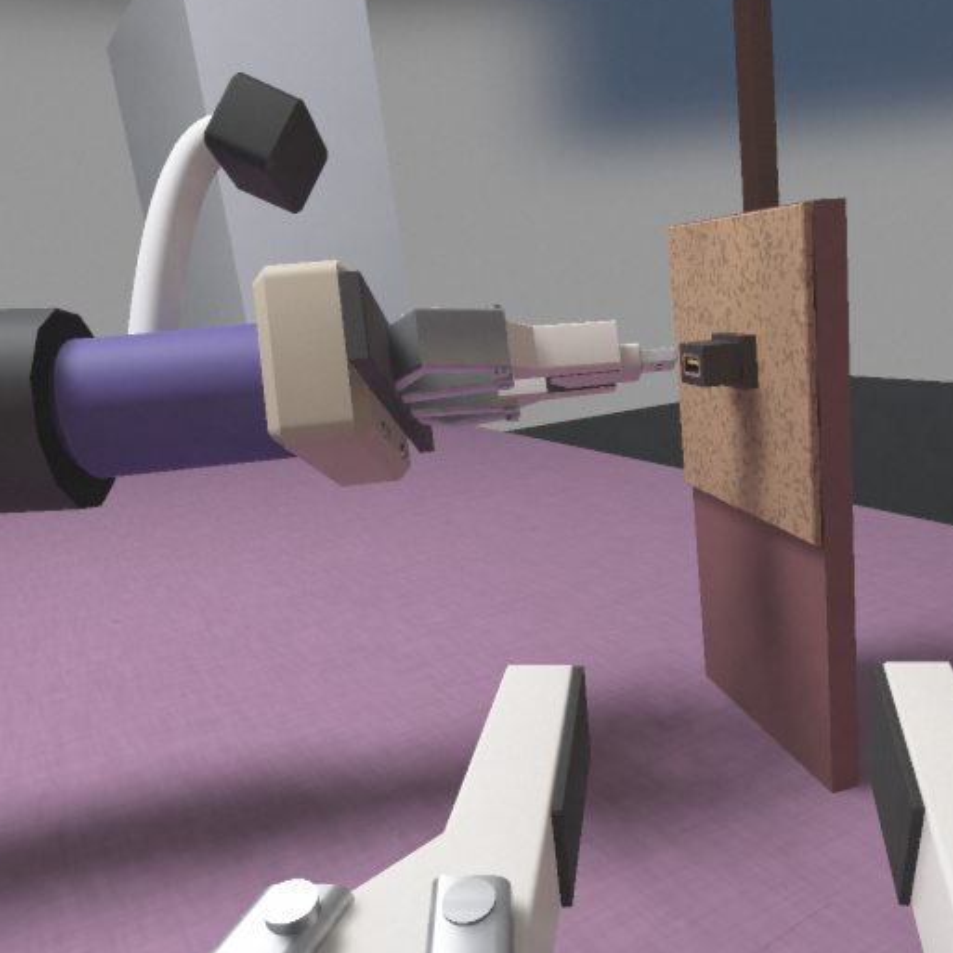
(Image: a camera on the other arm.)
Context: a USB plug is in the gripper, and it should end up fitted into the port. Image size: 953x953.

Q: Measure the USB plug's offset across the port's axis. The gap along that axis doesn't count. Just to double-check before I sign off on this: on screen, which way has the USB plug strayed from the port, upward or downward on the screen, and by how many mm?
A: Upward, 3 mm

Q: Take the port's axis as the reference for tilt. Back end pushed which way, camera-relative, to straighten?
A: Toward the camera.

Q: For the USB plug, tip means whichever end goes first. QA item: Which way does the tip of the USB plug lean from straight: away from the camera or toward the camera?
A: The tip leans 12° toward the camera.

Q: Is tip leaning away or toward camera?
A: toward

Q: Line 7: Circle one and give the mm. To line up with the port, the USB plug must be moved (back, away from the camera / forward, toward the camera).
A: Forward, toward the camera, 7 mm
